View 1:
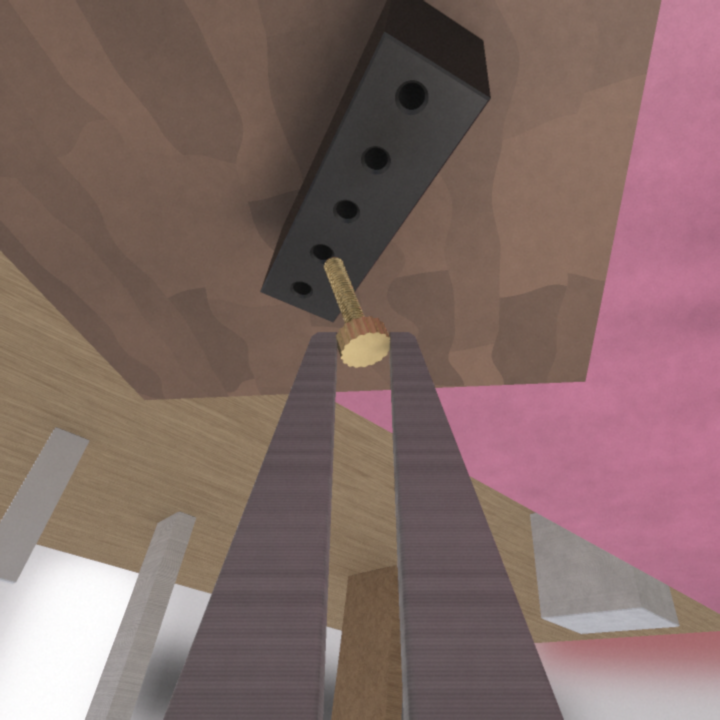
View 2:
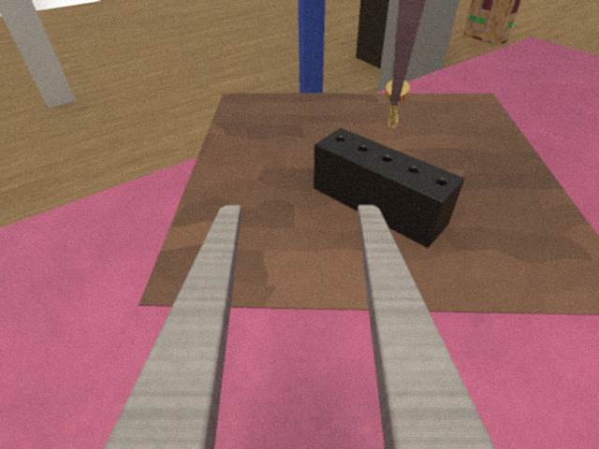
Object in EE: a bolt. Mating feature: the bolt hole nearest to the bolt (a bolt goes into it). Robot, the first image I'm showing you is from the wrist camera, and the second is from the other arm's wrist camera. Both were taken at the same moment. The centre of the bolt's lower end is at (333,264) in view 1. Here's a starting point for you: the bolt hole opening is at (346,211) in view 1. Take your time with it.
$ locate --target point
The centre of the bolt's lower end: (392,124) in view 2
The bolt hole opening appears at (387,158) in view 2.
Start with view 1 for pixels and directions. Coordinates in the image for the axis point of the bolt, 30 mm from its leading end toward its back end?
(360,334)
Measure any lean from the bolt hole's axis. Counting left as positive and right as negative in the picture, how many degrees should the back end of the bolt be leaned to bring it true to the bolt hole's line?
22°
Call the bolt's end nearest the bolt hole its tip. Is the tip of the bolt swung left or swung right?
It's swung left.
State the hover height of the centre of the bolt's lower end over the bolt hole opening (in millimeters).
27.6 mm
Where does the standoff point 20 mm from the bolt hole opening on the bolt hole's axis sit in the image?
(338,248)
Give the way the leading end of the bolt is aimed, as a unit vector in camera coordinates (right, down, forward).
[-0.29, -0.76, 0.59]
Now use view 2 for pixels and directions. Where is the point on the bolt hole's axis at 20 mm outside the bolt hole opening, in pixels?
(391,135)
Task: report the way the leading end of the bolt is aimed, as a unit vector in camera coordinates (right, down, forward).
[0.13, 0.41, 0.90]
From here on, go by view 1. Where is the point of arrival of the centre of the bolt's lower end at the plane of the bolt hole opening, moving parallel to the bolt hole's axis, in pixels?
(344,212)
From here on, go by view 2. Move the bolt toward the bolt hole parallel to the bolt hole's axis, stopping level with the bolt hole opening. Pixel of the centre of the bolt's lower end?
(387,158)
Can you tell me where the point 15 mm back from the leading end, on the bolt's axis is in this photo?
(394,110)
